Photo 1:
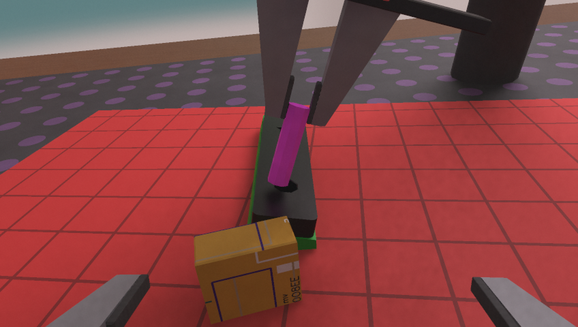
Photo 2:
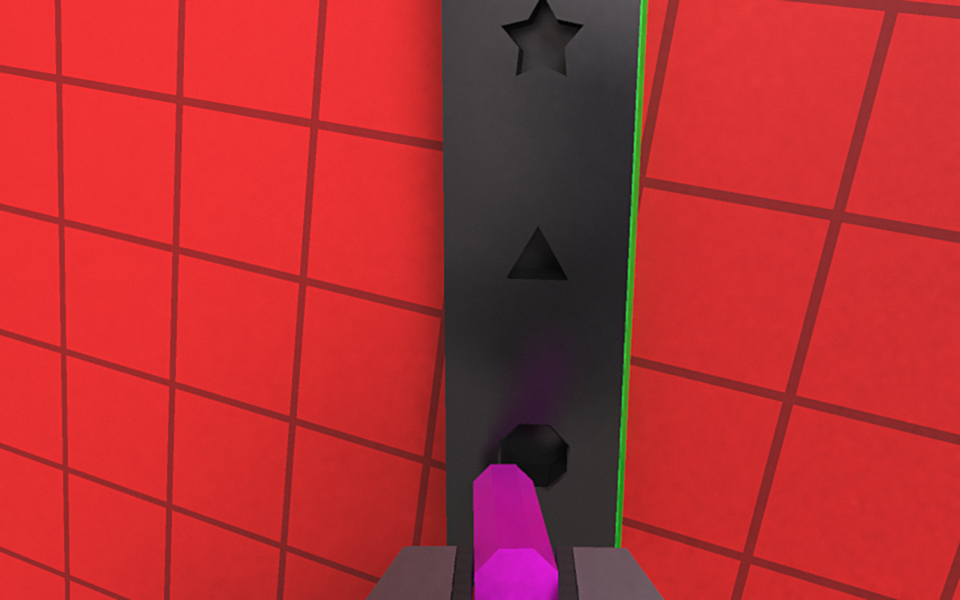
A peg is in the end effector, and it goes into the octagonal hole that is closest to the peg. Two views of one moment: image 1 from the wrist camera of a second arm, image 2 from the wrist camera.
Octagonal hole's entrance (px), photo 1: (286, 185)
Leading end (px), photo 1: (277, 182)
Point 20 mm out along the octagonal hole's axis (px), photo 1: (290, 152)
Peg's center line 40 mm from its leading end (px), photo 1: (299, 106)
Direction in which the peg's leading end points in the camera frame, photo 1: [-0.27, 0.92, 0.29]
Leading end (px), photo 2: (503, 493)
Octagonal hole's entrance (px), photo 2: (533, 457)
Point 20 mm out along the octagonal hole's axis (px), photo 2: (524, 513)
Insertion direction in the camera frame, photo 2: [0.14, -0.24, 0.96]
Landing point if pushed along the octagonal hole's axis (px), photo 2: (505, 481)
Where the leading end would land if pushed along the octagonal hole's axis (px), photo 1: (276, 189)
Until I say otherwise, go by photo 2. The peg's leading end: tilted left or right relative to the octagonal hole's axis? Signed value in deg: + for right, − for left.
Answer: -6
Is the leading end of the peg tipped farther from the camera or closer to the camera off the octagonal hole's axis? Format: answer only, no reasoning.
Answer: Farther
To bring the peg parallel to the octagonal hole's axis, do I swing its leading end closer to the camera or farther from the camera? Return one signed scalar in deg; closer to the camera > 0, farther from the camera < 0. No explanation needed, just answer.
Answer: 13
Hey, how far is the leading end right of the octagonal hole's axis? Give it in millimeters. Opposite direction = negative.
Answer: -4.1
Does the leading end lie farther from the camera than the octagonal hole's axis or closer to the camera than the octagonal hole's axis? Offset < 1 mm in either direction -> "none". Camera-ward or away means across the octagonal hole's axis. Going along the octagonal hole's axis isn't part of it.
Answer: Farther
